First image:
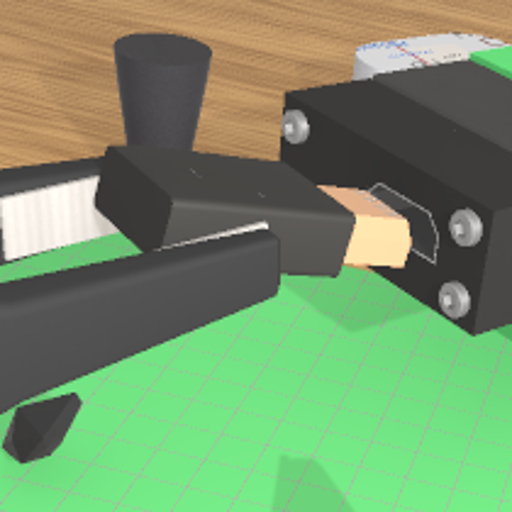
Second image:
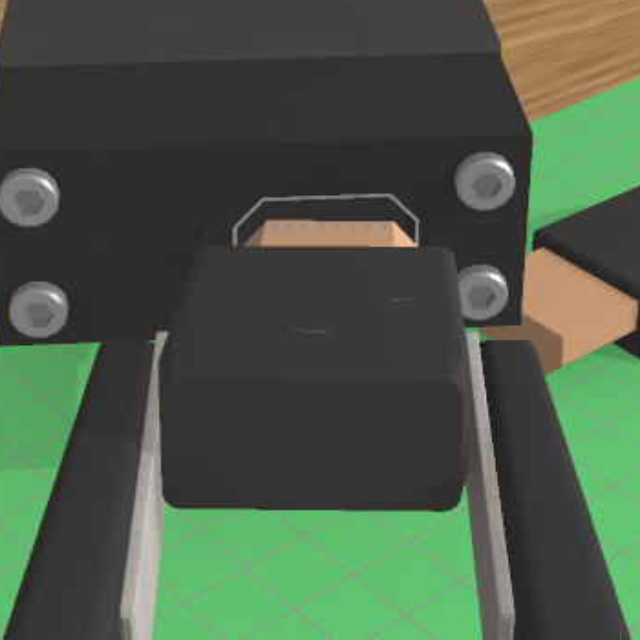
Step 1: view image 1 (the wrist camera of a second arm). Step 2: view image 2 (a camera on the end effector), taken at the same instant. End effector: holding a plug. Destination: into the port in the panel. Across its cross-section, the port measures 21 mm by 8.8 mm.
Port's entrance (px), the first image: (400, 219)
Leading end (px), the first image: (380, 224)
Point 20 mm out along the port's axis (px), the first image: (319, 239)
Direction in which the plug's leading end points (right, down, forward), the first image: [0.75, 0.00, 0.66]
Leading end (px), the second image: (330, 255)
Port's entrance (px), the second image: (326, 231)
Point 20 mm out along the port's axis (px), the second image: (341, 325)
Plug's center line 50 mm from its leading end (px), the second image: (312, 429)
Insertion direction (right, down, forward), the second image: [-0.07, -0.45, 0.89]
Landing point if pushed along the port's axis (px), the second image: (326, 232)
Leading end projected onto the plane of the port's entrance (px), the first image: (400, 219)
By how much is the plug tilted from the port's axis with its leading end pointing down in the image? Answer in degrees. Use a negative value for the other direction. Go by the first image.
15
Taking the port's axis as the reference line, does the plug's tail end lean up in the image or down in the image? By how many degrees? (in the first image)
Up, 15°
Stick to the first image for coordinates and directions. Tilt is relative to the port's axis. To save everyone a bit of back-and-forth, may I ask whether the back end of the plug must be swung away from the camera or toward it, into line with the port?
Away
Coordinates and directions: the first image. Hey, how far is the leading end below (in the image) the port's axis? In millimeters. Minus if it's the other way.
0.1
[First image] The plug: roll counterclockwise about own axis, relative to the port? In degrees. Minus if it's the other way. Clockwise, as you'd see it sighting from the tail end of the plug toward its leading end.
0
